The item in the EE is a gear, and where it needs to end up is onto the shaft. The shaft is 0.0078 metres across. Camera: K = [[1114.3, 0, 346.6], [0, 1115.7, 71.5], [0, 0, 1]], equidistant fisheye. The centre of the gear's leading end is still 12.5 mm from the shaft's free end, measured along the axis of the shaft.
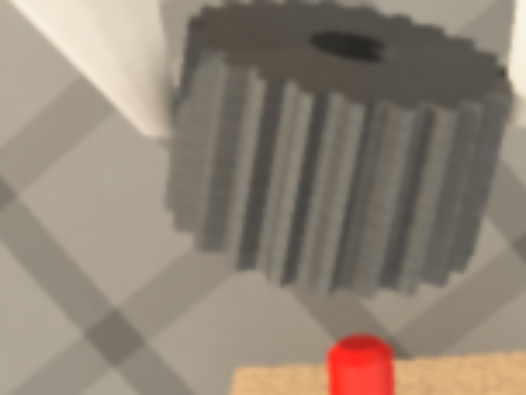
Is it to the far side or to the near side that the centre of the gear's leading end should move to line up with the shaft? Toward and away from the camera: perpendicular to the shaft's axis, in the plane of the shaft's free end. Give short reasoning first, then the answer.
Leading end at [320, 217], shaft at [359, 342]
Gap along the axis ≈ 12.5 mm
Pushed straight on, it lands at [327, 312]
Its miss has a component of 32.3 px to the far side
Scale that way ≈ 3.05 px/mm
Offset = 32.3 / 3.05 = 10.6 mm
=> Near side
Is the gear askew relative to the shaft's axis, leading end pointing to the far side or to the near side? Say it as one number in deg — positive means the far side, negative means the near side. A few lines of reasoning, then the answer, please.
If it were straight, the gear would be seen about 74° from end-on
It's seen about 64° from end-on
Its rear end leans 74 - 64 = 10° to the near side, so its leading end points to the far side
=> 10
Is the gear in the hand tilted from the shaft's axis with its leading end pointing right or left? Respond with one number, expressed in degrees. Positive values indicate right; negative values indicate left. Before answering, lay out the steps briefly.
Leading end at [320, 217]
20 mm back along its center line: [349, 64]
If it were straight, that would be at [309, 55]
The difference has a component of 39.1 px right
At about 8.51 px/mm, that's 39.1 / 8.51 = 4.6 mm
Its rear end leans asin(4.6 / 20) = 13° that way, so its leading end points left
=> -13
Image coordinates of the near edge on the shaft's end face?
[359, 351]
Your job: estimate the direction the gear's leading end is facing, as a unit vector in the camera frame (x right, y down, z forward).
[-0.18, 0.93, 0.31]
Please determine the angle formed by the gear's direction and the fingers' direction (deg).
37°
